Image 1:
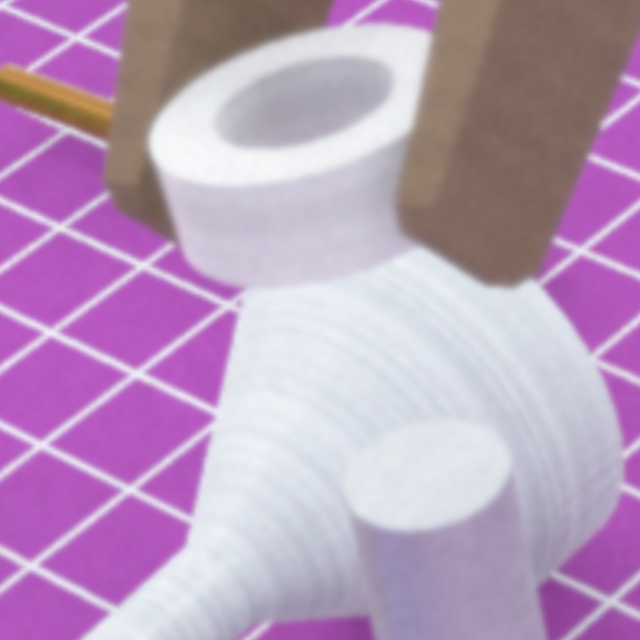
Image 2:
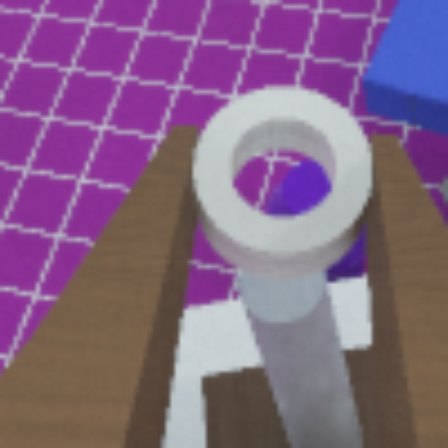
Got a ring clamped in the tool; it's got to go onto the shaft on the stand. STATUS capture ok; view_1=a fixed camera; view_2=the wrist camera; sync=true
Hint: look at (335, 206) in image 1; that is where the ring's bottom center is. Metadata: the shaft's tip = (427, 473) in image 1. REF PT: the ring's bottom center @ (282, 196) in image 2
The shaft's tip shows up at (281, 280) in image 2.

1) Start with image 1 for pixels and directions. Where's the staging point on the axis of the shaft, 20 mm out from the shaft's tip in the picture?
(374, 222)
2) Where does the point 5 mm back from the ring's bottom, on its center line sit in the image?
(314, 136)
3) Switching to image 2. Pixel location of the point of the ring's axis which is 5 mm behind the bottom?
(283, 176)
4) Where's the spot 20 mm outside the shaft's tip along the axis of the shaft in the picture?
(259, 201)
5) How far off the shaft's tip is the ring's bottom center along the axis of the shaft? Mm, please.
20.7 mm
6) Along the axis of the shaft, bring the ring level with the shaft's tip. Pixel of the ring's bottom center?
(303, 279)
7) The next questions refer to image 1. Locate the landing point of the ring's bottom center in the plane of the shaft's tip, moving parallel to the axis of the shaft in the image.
(391, 466)
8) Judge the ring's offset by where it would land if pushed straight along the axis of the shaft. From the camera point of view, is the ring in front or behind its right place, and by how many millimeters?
Behind, 1.5 mm
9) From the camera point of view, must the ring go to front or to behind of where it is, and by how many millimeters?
To front, 1.5 mm
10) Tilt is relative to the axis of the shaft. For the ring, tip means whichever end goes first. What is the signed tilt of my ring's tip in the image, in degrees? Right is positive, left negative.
4°
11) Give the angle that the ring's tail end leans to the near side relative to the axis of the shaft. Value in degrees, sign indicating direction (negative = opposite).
-8
